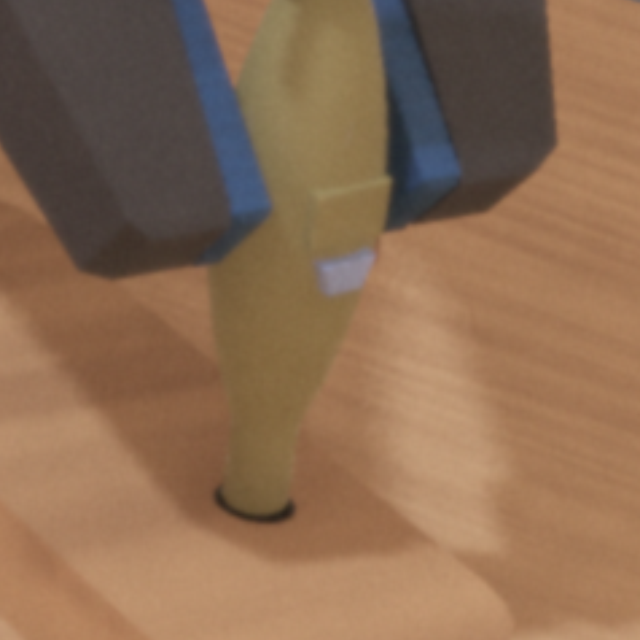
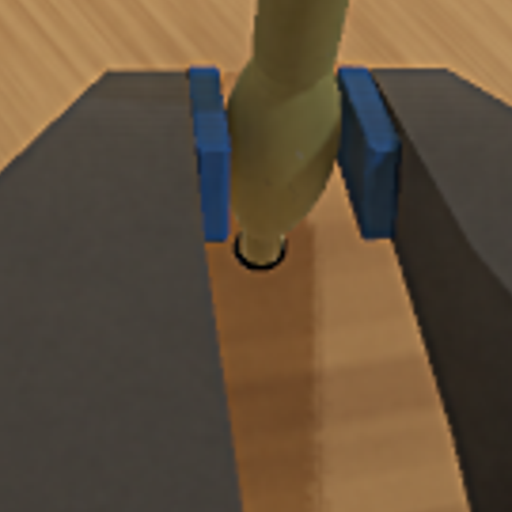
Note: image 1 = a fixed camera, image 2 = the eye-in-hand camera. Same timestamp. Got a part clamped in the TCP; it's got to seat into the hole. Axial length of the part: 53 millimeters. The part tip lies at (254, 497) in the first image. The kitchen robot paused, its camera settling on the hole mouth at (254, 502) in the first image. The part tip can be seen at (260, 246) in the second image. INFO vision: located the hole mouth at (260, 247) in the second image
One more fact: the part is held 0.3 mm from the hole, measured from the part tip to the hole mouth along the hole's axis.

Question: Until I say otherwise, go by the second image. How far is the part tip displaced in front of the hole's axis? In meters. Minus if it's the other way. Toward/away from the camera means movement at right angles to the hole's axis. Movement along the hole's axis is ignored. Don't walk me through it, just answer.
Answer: 0.0000

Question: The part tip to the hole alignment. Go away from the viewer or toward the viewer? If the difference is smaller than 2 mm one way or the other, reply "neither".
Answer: neither

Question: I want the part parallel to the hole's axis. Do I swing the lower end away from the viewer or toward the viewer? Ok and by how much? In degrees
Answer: 0 deg

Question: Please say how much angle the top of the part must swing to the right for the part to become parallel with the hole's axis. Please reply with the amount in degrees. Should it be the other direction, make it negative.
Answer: -5

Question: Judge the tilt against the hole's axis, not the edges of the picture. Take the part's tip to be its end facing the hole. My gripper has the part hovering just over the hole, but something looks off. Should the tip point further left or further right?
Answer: Further right.

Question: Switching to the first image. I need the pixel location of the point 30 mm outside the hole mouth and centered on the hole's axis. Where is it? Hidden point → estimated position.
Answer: (364, 28)

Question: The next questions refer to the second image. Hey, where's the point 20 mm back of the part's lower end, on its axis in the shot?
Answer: (278, 141)

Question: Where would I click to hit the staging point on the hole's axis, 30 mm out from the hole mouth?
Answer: (250, 77)

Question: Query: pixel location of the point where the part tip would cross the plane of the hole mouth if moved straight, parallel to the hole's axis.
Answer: (260, 247)

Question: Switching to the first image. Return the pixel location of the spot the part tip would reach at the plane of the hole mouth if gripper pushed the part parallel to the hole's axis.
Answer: (253, 501)

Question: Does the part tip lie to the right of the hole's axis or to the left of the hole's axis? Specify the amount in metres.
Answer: 0.0000 m

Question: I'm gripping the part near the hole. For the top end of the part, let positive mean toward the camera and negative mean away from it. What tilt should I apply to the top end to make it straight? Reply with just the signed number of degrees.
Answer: -3

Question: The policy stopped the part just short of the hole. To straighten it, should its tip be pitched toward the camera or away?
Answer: Its tip should be pitched toward the camera.
